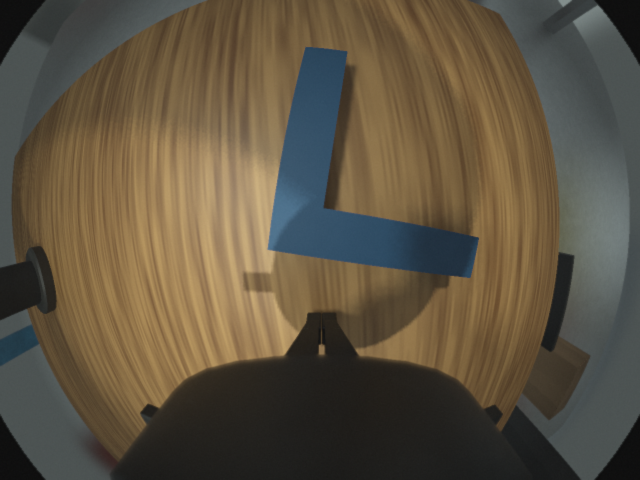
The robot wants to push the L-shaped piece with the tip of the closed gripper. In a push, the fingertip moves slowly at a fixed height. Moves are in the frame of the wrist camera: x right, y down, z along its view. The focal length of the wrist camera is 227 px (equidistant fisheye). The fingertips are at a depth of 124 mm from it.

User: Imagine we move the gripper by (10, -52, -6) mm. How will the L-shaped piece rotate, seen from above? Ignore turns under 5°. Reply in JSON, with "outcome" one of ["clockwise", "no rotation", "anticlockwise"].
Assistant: {"outcome": "no rotation"}

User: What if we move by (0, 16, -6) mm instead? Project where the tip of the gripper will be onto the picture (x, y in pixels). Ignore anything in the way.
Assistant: (321, 349)
